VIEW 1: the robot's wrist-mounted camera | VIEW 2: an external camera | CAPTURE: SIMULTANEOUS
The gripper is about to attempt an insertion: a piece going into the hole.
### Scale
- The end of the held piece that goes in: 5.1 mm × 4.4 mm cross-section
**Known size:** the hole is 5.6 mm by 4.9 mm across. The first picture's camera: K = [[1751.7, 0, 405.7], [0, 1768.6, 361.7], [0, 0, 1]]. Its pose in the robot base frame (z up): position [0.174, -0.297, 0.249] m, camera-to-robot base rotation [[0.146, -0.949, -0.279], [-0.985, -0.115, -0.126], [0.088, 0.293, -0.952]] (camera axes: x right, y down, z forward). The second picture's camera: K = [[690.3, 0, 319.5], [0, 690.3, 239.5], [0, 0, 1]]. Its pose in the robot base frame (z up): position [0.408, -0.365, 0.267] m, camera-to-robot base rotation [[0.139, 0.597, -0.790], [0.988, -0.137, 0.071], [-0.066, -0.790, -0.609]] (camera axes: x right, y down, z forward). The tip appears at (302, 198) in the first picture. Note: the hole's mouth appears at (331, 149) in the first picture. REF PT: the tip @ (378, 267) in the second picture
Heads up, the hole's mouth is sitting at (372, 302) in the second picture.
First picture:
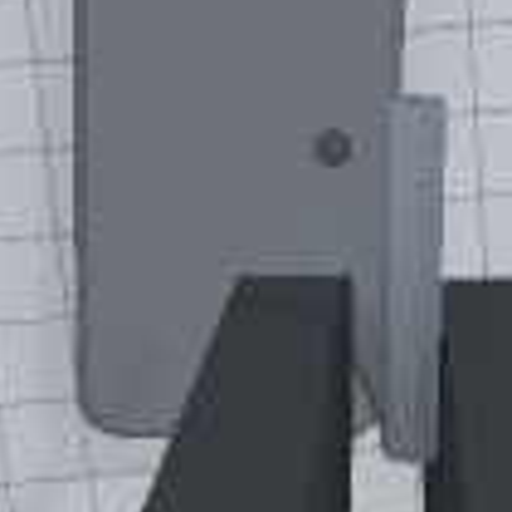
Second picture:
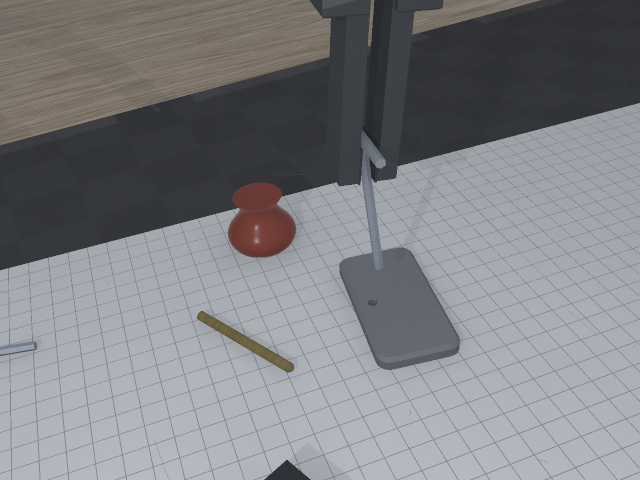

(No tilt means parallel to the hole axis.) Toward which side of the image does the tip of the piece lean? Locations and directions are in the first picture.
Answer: Left
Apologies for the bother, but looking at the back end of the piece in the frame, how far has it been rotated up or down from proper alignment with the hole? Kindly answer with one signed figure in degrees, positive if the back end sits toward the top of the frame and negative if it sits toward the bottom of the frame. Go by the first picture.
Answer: -2°
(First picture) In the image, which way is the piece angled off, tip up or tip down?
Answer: Tip up
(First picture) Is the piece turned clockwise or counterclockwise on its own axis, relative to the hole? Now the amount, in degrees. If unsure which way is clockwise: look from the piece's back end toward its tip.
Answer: Can't tell exactly from this view: somewhere between 10 degrees clockwise and 21 degrees counterclockwise. A closer look or another angle would help.
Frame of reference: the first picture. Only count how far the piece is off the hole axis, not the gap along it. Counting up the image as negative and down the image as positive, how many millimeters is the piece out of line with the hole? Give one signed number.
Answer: +2.3 mm
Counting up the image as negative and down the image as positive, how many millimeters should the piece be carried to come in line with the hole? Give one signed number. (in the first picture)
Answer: -2.3 mm
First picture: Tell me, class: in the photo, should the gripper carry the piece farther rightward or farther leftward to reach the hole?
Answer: It should carry it farther rightward.
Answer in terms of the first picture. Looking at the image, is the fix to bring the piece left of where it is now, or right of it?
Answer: The fix is to bring it right.
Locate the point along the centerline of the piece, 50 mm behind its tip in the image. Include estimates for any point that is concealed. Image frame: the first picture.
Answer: (359, 319)
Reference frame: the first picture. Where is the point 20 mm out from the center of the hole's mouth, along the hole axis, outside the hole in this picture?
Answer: (339, 177)
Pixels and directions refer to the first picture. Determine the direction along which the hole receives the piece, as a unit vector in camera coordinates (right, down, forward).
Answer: [-0.09, -0.29, 0.95]
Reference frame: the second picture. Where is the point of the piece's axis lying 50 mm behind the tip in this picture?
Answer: (368, 189)
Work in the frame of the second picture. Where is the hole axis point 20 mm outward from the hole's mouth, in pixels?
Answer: (371, 274)
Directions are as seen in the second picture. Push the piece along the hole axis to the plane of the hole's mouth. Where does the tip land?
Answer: (379, 297)
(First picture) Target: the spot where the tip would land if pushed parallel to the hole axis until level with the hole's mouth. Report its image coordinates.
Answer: (297, 166)
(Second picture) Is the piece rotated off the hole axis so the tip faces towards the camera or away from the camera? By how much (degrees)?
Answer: Towards, 1 degree
